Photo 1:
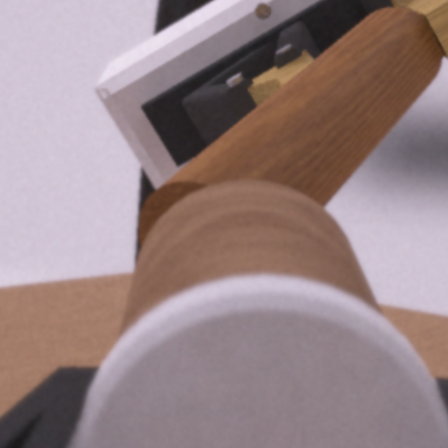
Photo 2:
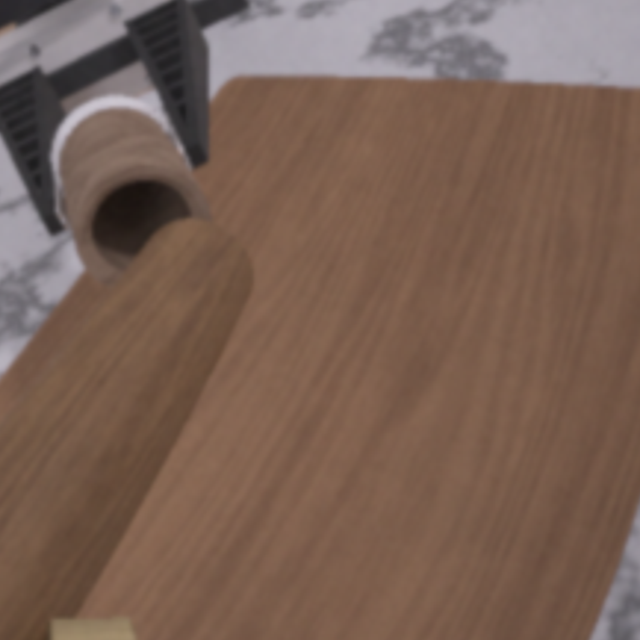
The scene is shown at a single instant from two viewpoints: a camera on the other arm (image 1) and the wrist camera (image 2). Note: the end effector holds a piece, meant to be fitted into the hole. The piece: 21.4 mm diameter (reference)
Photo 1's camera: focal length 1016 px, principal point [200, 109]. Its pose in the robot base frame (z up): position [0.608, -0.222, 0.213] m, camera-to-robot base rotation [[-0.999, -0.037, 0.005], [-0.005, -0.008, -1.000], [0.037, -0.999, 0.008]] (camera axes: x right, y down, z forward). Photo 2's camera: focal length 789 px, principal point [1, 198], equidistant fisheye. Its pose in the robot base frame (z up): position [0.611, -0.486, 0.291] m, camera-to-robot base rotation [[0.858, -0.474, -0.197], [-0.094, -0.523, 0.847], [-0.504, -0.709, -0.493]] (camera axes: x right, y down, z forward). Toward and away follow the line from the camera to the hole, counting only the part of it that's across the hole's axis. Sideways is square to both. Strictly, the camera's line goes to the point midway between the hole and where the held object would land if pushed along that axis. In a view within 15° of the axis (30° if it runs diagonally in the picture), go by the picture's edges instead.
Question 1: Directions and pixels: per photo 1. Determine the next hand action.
Swing the piece's back end 27° left and 12° to the far side, pivoting on its tip. Move the piece 6.6 mm right and 0.6 mm to the near side. Then guide it straight in.
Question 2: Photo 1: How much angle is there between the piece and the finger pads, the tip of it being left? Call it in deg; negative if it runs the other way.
30
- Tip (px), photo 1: [198, 245]
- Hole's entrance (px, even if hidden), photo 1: [246, 290]
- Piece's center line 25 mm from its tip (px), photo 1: [265, 179]
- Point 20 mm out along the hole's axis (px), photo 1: [242, 245]
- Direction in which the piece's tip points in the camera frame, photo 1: [-0.46, 0.34, -0.82]
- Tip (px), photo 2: [197, 271]
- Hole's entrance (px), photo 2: [143, 231]
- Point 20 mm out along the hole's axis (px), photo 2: [161, 277]
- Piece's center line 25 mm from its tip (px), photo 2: [152, 343]
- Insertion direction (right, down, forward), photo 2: [-0.01, -0.39, 0.92]
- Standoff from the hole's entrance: 22.4 mm
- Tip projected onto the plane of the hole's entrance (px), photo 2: [173, 220]
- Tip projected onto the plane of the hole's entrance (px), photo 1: [196, 296]
